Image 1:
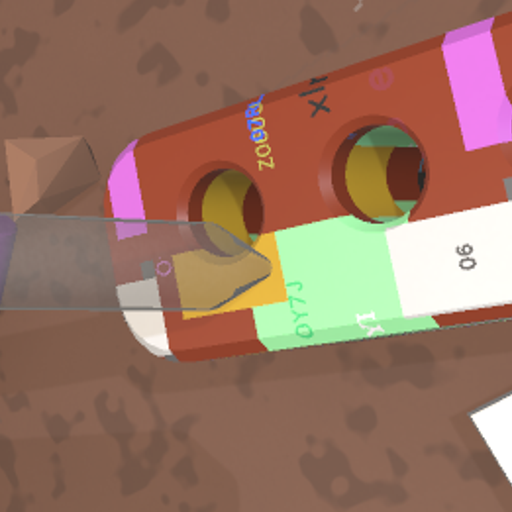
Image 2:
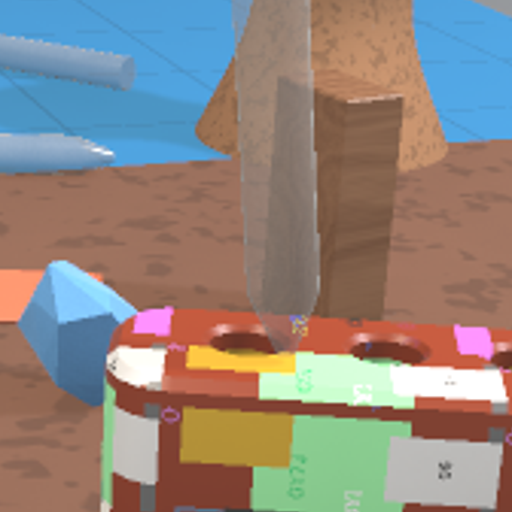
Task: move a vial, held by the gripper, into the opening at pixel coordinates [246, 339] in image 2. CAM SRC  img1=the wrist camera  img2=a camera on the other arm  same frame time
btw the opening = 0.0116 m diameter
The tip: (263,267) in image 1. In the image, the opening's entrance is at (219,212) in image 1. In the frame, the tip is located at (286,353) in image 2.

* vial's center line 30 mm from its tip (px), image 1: (72,263)
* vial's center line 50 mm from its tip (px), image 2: (271,16)
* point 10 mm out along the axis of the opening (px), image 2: (251,278)
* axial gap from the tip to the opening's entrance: 1 mm
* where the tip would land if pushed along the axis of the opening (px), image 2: (285,362)
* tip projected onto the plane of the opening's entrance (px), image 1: (270,267)
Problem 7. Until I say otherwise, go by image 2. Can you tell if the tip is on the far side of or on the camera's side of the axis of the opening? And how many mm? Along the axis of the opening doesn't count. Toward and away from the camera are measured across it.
camera's side, 8 mm
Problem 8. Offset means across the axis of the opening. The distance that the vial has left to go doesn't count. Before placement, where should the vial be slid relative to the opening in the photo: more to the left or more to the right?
It should be slid more to the left.
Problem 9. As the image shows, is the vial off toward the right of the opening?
Yes
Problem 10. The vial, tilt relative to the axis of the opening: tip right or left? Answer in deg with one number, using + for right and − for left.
7
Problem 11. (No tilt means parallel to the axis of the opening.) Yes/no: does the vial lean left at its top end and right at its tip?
yes
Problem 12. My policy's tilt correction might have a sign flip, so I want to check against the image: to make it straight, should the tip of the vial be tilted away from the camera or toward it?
The tip should be tilted away from the camera.
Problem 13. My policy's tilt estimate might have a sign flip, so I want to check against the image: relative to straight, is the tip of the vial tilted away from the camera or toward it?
The tip is tilted toward the camera.
